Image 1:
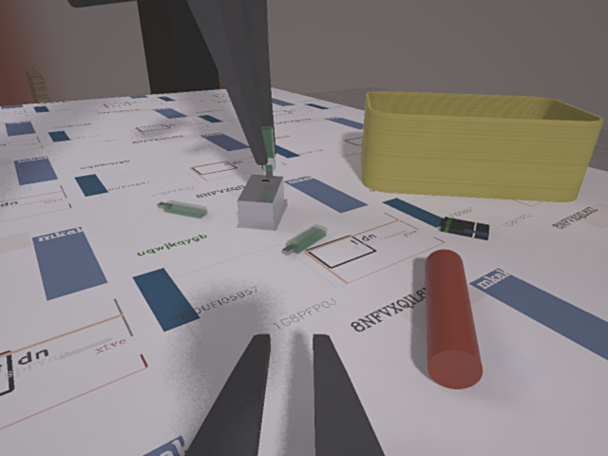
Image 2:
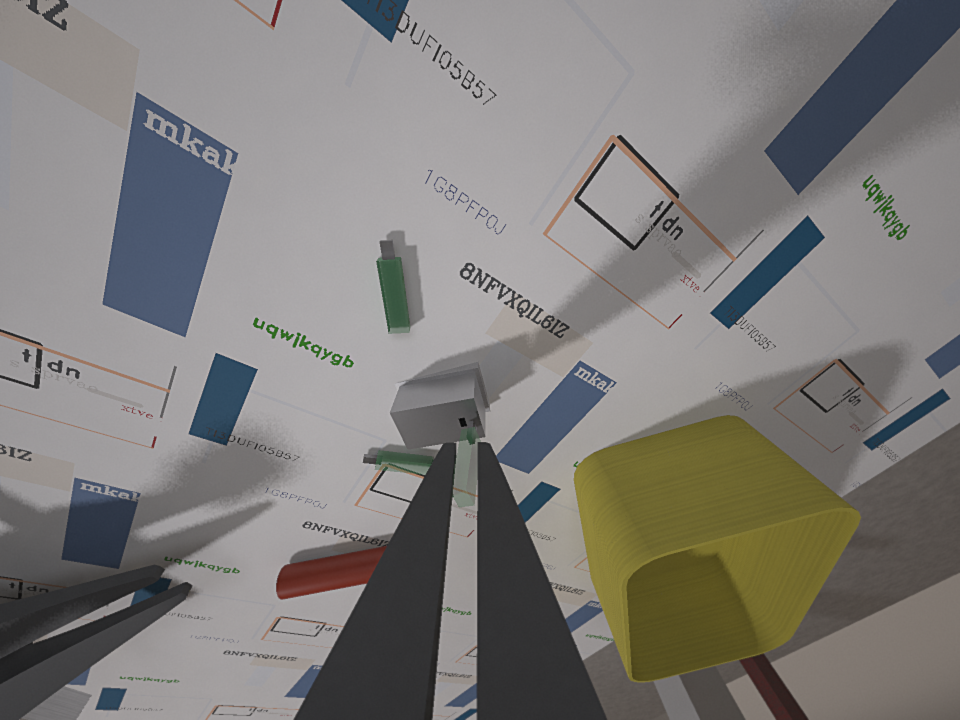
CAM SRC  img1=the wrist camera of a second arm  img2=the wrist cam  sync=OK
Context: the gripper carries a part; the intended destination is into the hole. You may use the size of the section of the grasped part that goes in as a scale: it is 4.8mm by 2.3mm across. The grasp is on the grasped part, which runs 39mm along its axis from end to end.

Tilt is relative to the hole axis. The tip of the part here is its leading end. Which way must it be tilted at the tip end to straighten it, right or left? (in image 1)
left

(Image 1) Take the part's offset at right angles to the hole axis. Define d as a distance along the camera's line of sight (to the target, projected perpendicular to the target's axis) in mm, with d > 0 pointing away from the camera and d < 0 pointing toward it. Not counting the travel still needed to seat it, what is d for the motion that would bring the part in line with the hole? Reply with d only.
-3.7

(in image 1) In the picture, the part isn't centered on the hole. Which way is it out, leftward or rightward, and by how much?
Rightward, 3.0 mm

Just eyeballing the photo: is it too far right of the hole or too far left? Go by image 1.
It's too far right.

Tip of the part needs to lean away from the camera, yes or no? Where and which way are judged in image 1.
No

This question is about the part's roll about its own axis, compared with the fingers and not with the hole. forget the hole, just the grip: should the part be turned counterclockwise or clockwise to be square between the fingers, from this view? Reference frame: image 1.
clockwise

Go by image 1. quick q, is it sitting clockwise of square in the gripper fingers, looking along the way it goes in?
no
